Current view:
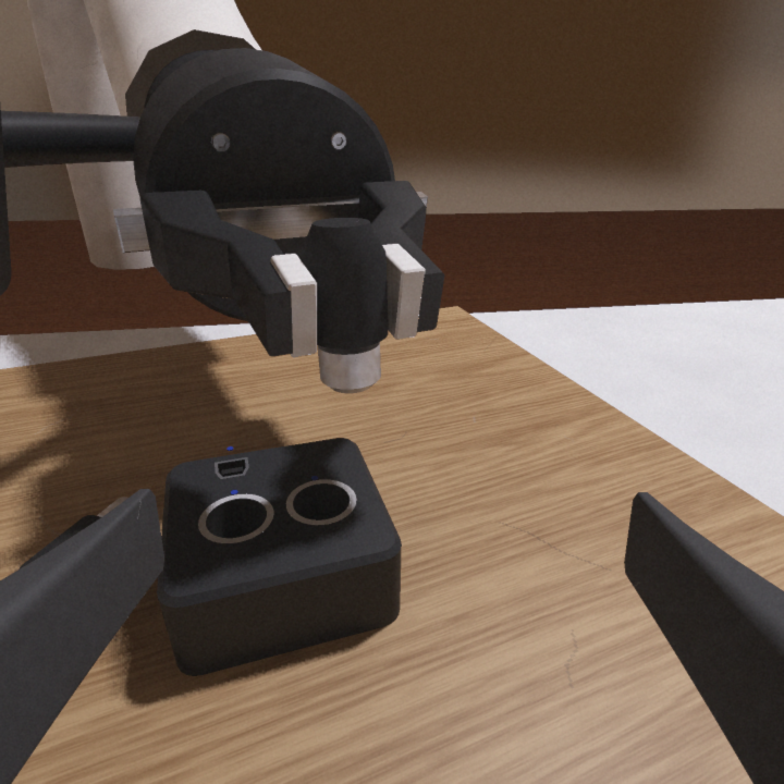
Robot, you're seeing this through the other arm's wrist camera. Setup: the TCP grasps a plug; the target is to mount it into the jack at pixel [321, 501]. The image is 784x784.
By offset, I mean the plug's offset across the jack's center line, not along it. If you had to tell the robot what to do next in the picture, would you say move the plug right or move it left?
I'd say move it left.

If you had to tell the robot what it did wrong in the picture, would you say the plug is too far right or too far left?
I'd say it's too far right.

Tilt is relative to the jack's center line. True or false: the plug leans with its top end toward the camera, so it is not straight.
False

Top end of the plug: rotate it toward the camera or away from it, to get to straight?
Toward

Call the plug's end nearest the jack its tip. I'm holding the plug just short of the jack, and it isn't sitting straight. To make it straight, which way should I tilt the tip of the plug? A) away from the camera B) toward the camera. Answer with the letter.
A

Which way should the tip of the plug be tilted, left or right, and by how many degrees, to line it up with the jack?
Left, 2 degrees

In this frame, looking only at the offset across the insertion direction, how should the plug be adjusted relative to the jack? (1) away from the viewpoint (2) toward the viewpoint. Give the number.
2

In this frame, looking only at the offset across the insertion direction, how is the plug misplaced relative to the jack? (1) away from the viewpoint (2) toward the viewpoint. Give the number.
1

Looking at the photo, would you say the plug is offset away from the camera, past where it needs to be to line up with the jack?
Yes
